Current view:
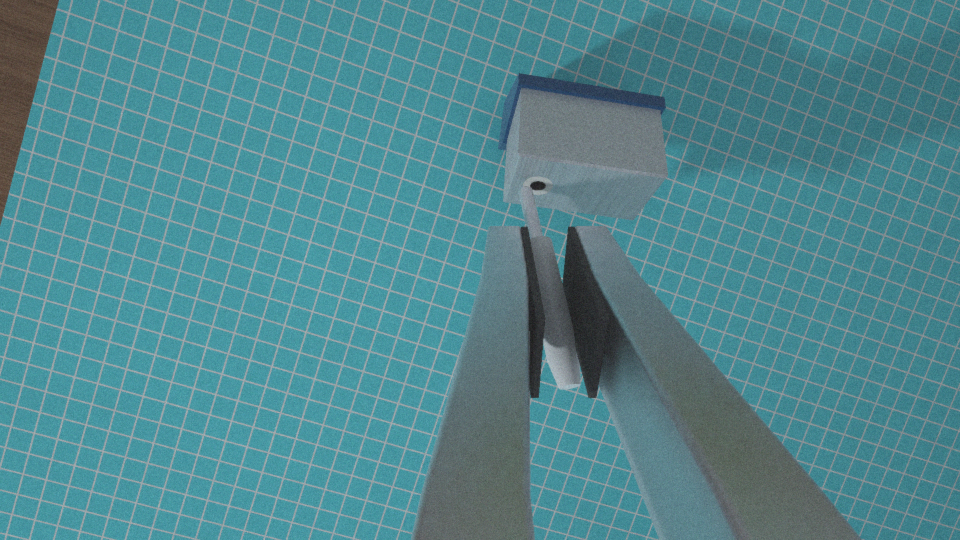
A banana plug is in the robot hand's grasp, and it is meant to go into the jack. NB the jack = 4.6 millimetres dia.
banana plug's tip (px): (524, 189)
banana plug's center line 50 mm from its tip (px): (563, 358)
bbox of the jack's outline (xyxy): [530, 181, 545, 190]
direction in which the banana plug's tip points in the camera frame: [-0.15, -0.89, 0.43]
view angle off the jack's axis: 53 degrees
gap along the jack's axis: 3 mm
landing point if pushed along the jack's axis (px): (525, 181)
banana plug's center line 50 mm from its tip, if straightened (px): (517, 358)
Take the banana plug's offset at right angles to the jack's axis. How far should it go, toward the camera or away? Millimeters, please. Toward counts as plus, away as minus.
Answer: -2 mm
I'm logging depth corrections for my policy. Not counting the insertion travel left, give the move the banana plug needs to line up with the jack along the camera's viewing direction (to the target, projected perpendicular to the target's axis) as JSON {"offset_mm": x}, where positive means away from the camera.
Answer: {"offset_mm": 2}
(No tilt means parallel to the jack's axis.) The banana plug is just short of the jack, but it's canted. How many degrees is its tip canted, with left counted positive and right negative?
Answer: +13°
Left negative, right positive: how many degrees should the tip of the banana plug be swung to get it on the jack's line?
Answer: 13°
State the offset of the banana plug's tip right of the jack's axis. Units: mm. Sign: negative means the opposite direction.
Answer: -4
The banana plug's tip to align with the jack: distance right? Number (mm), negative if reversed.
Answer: 4
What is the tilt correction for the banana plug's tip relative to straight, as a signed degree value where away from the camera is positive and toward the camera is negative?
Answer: +2°
